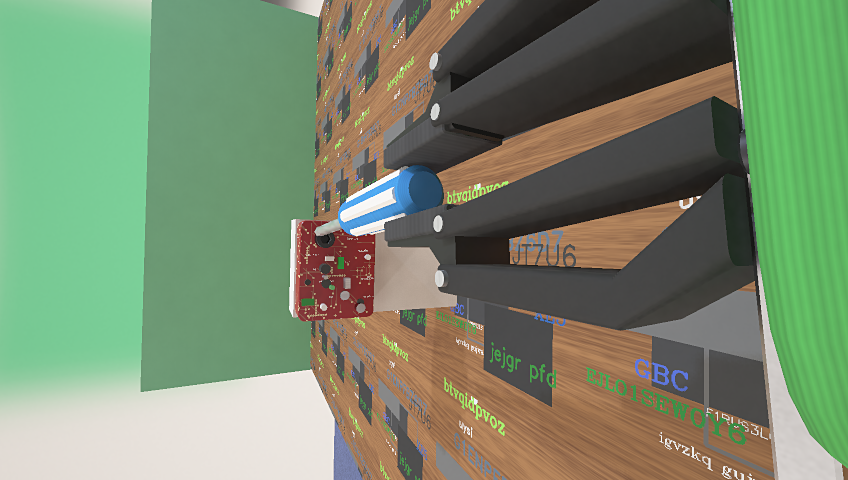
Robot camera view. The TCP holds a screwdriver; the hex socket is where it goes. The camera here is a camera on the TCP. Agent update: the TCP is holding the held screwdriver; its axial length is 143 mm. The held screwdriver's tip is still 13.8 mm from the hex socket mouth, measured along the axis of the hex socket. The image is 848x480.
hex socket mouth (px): [325, 239]
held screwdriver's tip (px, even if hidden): [319, 231]
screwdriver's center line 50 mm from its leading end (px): [341, 222]
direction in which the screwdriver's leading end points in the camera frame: [-0.52, 0.08, 0.85]
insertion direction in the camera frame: [-0.44, -0.02, 0.90]
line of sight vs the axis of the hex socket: 10°
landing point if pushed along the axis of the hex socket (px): [315, 231]

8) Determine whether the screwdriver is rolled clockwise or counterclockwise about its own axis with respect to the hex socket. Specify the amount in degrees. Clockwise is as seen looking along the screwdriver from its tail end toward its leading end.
0°

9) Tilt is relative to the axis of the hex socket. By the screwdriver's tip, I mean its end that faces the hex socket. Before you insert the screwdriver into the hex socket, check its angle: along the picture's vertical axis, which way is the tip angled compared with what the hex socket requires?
Down

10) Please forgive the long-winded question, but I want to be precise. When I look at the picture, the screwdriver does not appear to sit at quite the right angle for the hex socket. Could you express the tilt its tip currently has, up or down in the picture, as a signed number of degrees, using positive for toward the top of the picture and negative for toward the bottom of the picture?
-6°

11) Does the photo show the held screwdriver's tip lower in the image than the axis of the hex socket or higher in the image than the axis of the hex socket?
higher

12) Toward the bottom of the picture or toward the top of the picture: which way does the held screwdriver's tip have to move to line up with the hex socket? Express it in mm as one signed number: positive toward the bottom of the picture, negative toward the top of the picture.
5

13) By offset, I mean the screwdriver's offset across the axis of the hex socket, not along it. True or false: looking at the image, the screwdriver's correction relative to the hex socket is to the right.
True

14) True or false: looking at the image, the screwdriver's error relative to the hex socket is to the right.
False
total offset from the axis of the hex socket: 9 mm
